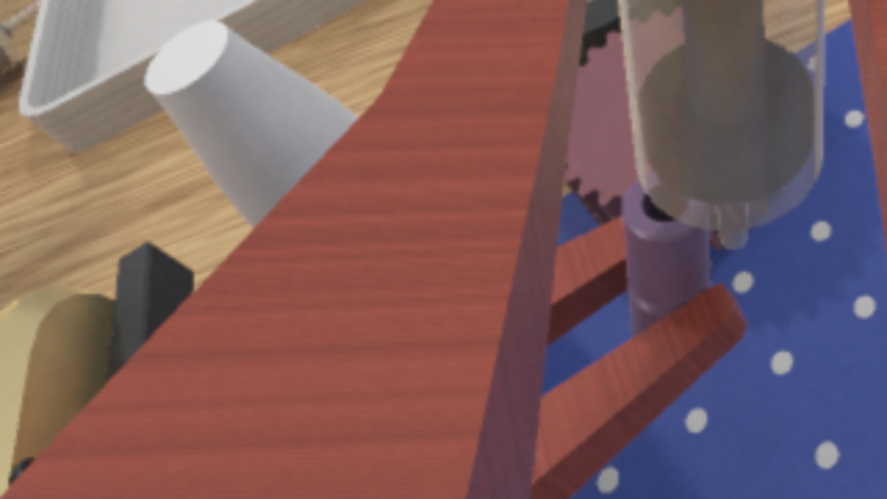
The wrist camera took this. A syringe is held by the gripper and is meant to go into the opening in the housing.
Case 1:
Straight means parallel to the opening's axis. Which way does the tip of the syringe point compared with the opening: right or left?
Right

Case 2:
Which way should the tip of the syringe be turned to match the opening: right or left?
Left

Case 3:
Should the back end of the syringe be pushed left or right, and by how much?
Right, 2°

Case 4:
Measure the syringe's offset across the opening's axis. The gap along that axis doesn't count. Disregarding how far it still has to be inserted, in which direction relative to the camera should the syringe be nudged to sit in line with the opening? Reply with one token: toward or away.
away

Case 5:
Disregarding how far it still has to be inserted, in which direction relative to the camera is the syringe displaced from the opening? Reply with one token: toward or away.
toward

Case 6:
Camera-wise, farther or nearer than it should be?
Nearer

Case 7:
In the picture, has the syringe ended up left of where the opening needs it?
No
